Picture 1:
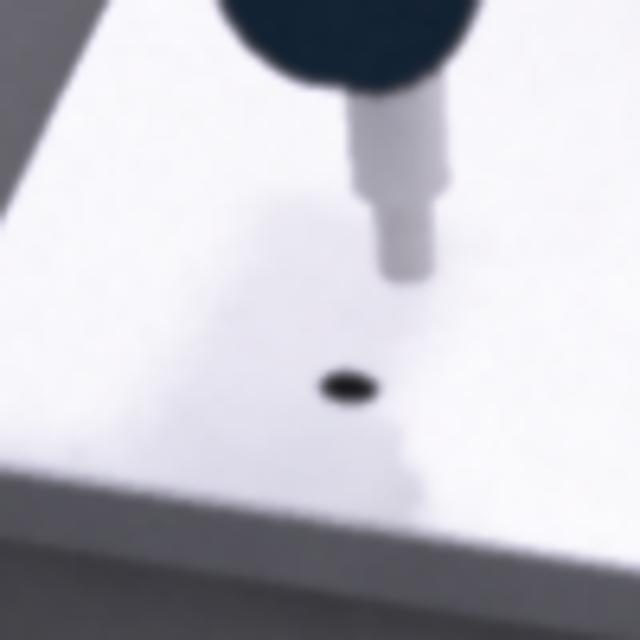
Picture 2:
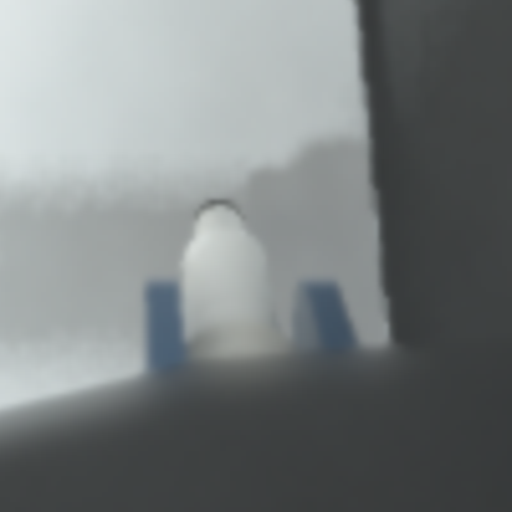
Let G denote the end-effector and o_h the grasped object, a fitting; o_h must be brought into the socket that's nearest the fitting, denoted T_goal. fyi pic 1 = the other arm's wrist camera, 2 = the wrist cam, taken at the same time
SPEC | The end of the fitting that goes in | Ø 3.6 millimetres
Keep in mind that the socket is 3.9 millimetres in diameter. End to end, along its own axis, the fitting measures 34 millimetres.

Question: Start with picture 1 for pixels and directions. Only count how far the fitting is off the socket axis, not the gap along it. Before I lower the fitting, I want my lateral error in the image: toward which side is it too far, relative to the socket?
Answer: The right.

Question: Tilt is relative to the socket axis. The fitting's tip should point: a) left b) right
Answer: a
